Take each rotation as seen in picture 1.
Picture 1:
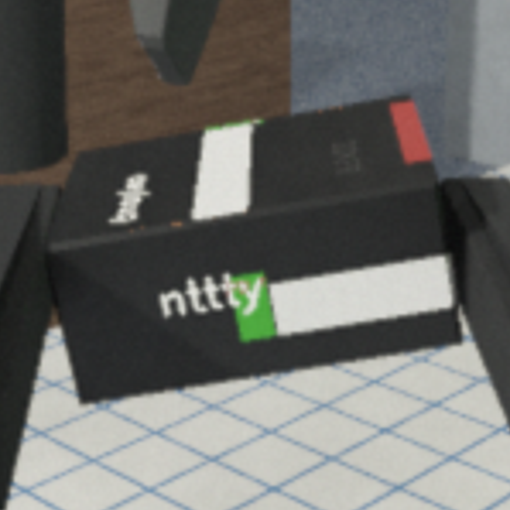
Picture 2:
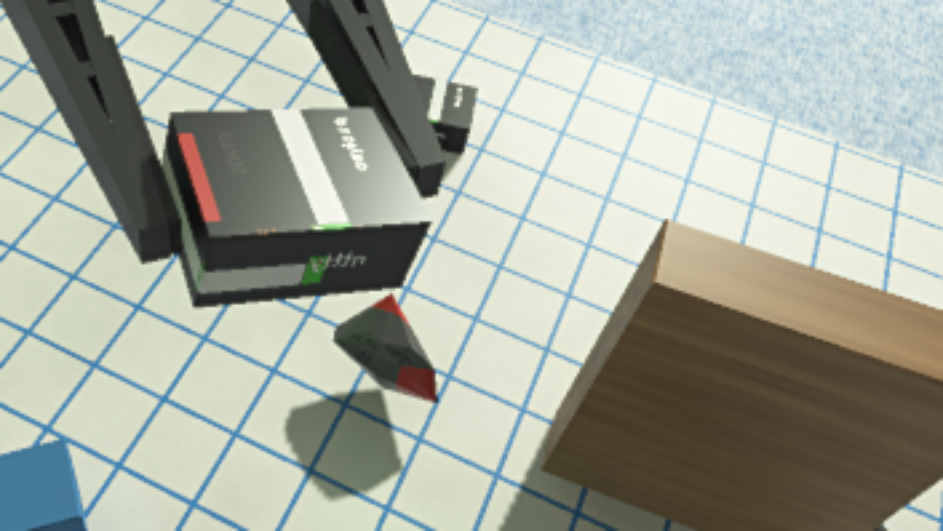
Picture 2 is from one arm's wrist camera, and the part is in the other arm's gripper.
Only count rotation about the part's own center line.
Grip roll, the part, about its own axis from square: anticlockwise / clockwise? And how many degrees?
anticlockwise, 10 degrees
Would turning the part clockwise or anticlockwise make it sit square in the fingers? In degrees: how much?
clockwise, 10 degrees
